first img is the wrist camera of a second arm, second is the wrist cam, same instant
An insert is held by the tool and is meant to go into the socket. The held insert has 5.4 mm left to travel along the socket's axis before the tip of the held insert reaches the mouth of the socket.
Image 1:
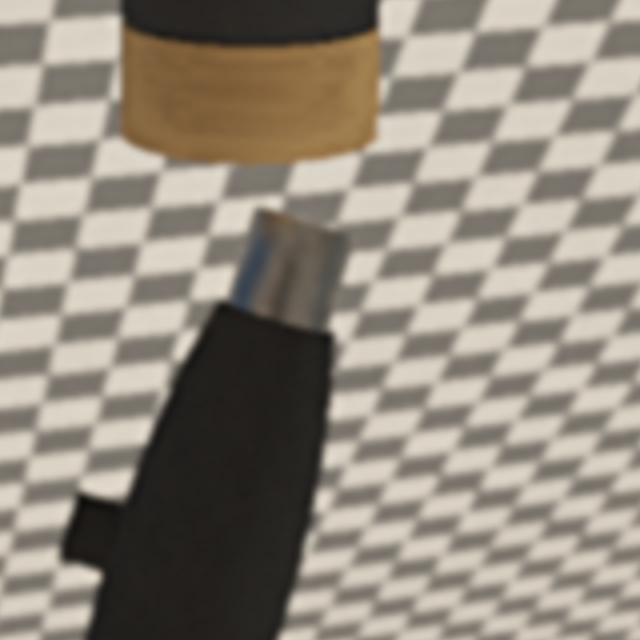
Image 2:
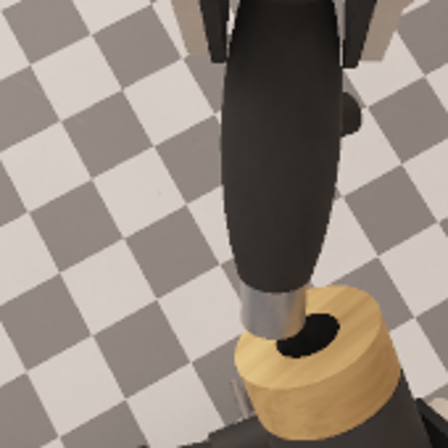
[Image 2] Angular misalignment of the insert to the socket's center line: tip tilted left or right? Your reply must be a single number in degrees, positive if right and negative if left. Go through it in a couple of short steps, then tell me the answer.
Tip at (272, 320)
30 mm back along its center line: (284, 72)
If it were straight, that would be at (175, 84)
The difference has a component of 105.0 px right
At about 10.16 px/mm, that's 105.0 / 10.16 = 10.3 mm
Its tail end leans asin(10.3 / 30) = 20° that way, so its tip points left
=> -20

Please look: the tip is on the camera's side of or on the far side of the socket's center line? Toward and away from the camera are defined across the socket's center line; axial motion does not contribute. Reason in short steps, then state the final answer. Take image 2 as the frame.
Image 2: tip at (272, 320), socket at (307, 335)
Image 1: tip at (305, 219), socket at (249, 131)
Let g be the gap along the axis, d the offset away from image 2's camera, and s the offset to the right in image 2
s ≈ -2.9 mm
In image 2 it looks 2.8 mm out along the axis: 0.82 g + 0.57 d + 0.01 s = 2.8
In image 1 it looks 5.6 mm out along the axis: 0.97 g - 0.22 d + 0.09 s = 5.6
Solving: g = 5.4 mm, d = -2.8 mm
=> Camera's side

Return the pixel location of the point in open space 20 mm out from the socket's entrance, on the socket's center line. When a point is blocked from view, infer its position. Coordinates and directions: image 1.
(245, 429)

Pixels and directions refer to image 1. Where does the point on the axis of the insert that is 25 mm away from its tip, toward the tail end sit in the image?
(191, 603)

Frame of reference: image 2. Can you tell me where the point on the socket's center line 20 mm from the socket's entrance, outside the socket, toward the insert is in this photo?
(247, 187)

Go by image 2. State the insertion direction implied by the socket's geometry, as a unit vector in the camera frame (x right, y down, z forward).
[0.30, 0.86, 0.41]

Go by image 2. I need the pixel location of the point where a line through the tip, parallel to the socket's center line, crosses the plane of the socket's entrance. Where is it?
(289, 359)

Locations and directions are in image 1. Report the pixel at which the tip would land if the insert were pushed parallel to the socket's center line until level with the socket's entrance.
(307, 137)

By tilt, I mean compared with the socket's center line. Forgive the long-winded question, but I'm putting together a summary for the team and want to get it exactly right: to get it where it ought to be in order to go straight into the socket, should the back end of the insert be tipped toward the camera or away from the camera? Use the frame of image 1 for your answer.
Away

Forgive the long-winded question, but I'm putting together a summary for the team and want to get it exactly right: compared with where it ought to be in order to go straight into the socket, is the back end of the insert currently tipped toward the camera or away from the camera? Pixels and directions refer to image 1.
Toward
